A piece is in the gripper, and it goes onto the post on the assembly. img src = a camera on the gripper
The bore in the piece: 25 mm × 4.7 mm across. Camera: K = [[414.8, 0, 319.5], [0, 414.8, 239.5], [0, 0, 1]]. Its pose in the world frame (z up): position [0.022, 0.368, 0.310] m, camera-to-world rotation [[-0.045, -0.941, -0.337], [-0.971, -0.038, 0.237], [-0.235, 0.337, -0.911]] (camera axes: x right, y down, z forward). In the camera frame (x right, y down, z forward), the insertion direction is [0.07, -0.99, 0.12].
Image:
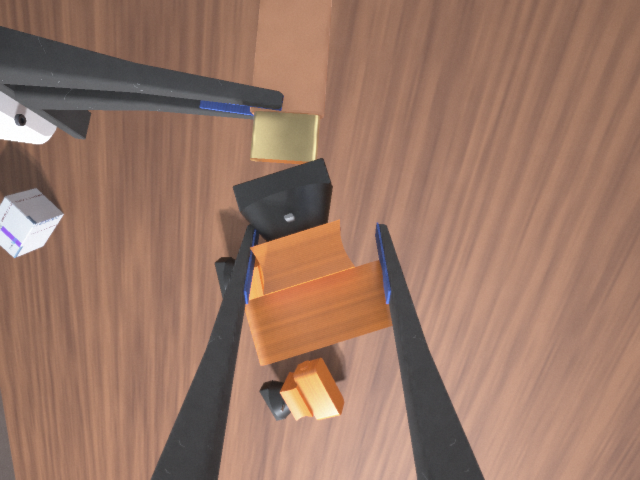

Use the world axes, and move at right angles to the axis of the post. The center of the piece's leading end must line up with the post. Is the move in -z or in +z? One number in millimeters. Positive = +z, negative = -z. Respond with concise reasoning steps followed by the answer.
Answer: Move right ≈ 0.8 mm, along [-0.16, -0.94, -0.30]
Move away from the camera ≈ 6.5 mm, along [-0.43, 0.34, -0.83]
z: 0.8 × -0.3 + 6.5 × -0.83 = -5.6 mm
Final answer: -5.6
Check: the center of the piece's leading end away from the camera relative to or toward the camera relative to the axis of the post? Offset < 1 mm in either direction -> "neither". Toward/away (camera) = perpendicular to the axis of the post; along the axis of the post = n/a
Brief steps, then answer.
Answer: Leading end at (279, 176), post at (283, 161)
Gap along the axis ≈ 7.2 mm
Pushed straight on, it lands at (281, 155)
Its miss has a component of 5.6 px toward the camera
Scale that way ≈ 0.87 px/mm
Offset = 5.6 / 0.87 = 6.4 mm
Final answer: toward
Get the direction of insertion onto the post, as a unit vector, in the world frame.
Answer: [0.89, 0.00, -0.46]
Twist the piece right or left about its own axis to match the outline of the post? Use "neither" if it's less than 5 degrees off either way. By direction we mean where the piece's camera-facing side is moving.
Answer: neither
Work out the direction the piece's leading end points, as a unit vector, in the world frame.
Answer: [0.86, 0.35, -0.37]
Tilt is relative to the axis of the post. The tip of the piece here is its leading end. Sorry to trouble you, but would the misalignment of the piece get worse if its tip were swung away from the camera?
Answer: Yes
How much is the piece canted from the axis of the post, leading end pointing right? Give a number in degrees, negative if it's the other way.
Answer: -21
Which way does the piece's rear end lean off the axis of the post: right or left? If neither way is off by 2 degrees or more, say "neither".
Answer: right
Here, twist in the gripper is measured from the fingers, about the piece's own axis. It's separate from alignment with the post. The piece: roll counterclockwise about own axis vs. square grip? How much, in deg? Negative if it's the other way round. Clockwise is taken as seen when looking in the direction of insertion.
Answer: 4
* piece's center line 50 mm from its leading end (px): (323, 317)
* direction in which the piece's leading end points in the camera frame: [-0.30, -0.95, 0.13]
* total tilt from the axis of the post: 21 degrees
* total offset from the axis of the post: 6.5 mm
